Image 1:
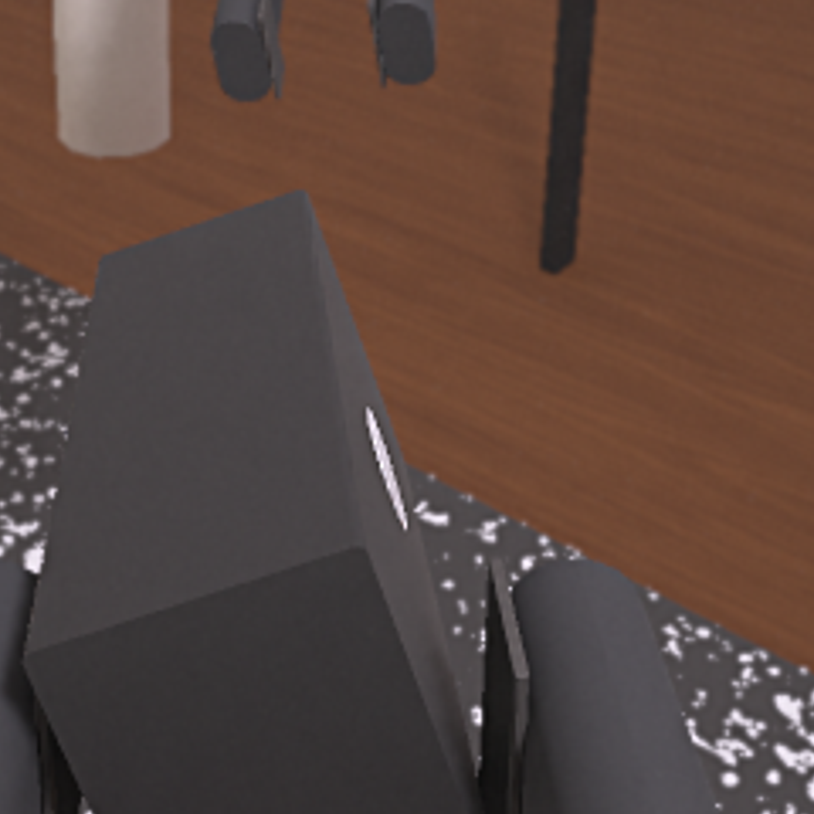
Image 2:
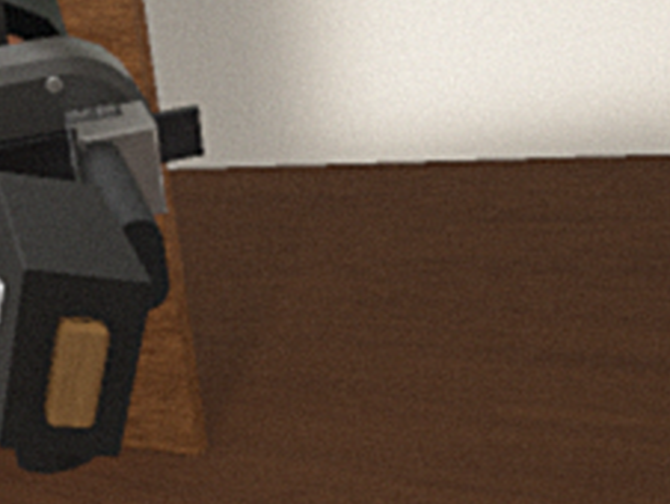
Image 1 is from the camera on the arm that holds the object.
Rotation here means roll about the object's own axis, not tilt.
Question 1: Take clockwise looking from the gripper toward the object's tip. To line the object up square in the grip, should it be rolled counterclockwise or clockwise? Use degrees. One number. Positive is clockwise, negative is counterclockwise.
19
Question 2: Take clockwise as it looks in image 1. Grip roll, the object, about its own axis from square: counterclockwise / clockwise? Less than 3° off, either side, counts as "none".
counterclockwise
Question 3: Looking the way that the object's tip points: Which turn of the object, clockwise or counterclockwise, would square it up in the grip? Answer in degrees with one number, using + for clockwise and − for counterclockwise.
19
